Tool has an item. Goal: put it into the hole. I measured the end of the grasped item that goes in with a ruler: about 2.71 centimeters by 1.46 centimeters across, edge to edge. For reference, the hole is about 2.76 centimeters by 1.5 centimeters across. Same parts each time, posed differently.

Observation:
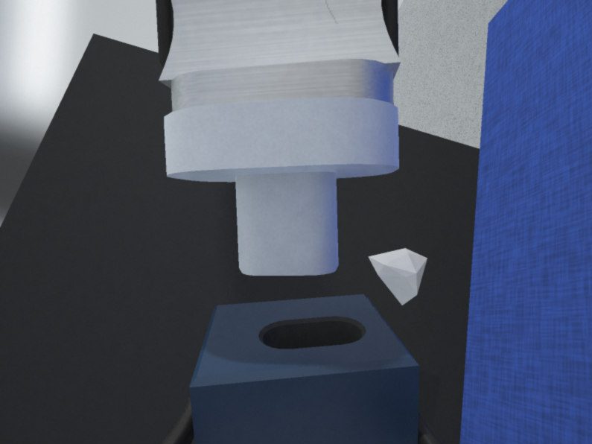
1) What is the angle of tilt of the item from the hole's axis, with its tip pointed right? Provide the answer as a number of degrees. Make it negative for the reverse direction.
-1
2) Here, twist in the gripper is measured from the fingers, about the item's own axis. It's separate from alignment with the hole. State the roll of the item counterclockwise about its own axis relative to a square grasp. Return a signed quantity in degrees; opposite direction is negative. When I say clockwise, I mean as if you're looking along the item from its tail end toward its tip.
-12
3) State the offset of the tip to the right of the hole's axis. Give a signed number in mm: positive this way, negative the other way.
-5.8
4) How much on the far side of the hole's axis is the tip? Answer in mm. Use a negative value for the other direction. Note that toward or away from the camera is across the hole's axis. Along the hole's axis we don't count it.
2.3
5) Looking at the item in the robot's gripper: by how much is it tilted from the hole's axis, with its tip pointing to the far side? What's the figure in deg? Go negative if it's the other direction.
-7
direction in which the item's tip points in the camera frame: [0.03, 1.00, 0.06]

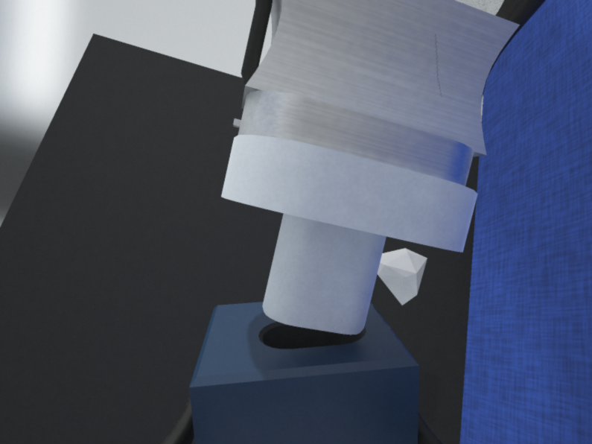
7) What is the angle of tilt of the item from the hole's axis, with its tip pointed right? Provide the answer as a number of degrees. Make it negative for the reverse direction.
-15
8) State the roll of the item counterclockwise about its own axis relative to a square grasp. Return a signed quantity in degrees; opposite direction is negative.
0
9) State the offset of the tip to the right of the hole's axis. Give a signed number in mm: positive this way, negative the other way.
0.2
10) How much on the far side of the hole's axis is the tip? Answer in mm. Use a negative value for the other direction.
-5.7
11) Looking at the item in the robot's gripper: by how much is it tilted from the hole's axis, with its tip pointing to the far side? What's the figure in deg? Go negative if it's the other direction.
-8
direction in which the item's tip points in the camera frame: [-0.22, 0.97, 0.05]

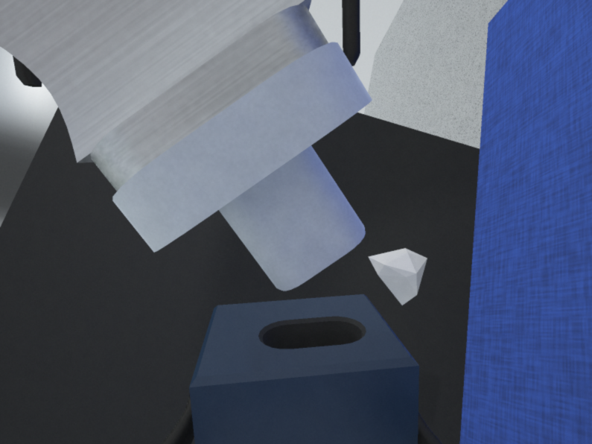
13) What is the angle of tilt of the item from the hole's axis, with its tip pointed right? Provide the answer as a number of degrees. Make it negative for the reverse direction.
32
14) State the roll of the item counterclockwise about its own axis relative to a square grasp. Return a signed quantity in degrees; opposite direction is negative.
12
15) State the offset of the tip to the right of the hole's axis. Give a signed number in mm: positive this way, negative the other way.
3.2
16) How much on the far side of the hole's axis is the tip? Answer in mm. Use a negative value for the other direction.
-4.1
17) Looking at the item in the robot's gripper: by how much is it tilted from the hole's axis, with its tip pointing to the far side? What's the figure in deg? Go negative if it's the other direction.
4
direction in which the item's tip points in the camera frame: [0.56, 0.81, 0.19]

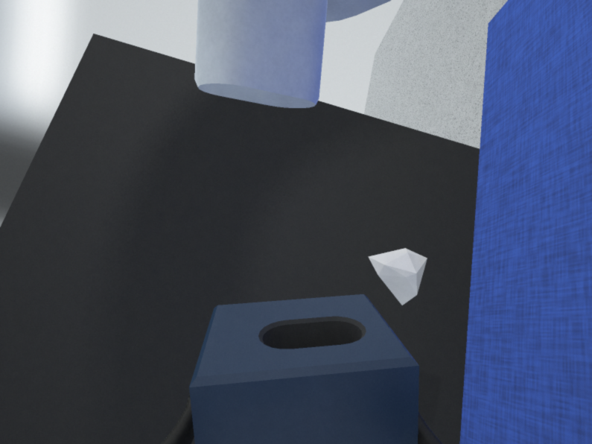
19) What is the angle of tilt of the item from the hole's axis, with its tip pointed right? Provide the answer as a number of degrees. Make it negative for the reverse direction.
-7
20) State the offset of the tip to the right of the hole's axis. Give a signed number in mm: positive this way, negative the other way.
-9.9
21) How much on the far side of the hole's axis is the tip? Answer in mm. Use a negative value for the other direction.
-13.5
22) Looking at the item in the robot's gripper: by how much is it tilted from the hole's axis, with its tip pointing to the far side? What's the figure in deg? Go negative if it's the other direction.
-2
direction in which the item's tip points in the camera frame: [-0.08, 0.99, 0.14]

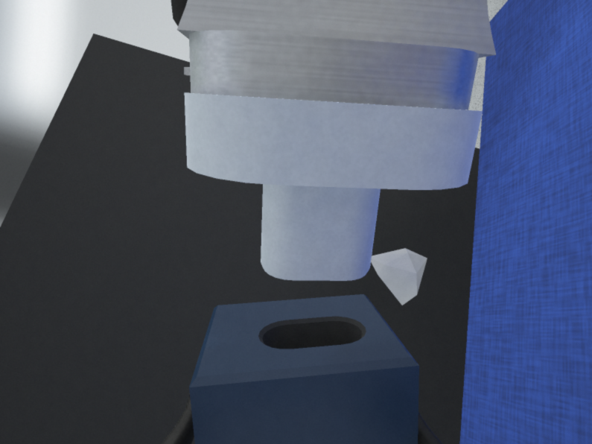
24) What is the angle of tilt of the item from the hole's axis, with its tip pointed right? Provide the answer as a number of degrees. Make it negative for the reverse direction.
-6
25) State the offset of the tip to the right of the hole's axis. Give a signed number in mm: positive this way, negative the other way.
1.3
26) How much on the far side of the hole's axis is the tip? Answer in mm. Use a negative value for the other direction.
-6.2
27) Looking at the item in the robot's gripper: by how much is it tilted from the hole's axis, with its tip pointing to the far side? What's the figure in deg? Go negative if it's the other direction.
8
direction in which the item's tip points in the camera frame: [-0.06, 0.95, 0.32]

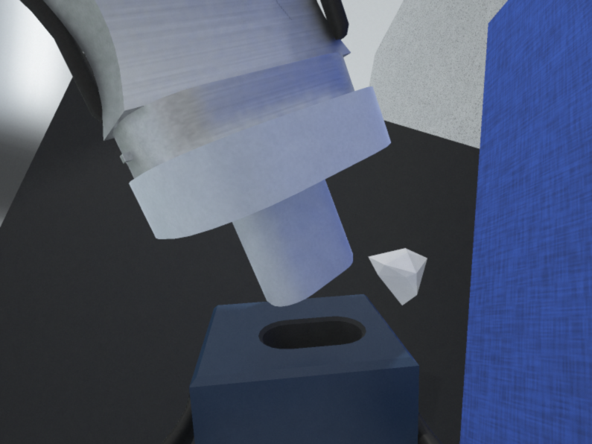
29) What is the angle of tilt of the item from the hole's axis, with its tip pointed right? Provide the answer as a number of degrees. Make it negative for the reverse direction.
19
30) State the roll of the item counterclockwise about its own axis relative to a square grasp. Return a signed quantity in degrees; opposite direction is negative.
24
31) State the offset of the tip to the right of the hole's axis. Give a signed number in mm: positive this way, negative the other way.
0.6
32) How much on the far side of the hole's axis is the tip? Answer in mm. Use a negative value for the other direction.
-2.6
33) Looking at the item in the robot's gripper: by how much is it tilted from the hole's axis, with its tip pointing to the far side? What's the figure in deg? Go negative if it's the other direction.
3
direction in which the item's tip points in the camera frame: [0.36, 0.91, 0.21]

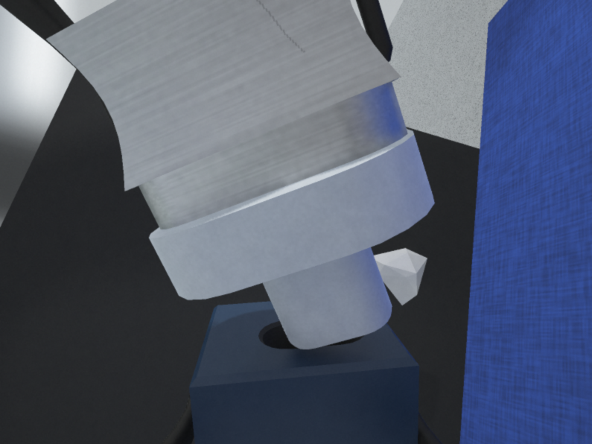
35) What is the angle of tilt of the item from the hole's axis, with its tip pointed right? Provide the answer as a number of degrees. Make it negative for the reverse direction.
19
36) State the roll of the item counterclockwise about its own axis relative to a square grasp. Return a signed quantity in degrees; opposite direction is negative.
0
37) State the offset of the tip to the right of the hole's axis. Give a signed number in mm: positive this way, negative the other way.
7.3
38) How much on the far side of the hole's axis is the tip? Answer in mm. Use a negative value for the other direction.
-8.4
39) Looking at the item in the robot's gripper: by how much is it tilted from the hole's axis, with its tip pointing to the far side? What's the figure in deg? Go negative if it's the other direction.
5
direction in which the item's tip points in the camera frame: [0.37, 0.90, 0.23]

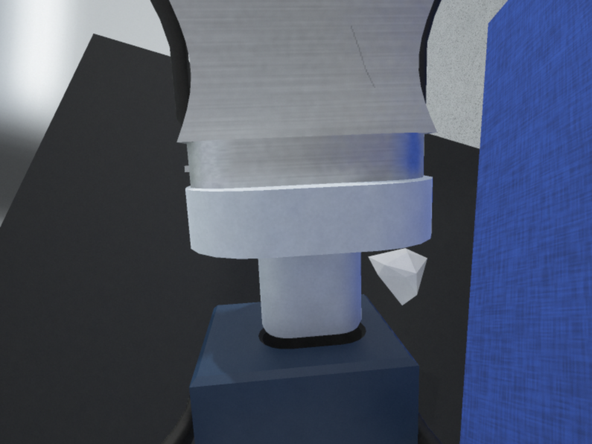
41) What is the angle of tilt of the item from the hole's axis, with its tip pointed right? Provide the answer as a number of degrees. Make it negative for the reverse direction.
0
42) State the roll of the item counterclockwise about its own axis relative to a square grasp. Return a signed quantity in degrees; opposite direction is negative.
0
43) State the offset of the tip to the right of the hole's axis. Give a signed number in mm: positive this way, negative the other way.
0.0
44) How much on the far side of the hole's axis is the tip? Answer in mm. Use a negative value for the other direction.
0.0
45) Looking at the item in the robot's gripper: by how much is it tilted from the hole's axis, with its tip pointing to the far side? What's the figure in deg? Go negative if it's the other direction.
0
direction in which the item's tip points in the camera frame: [0.04, 0.98, 0.18]
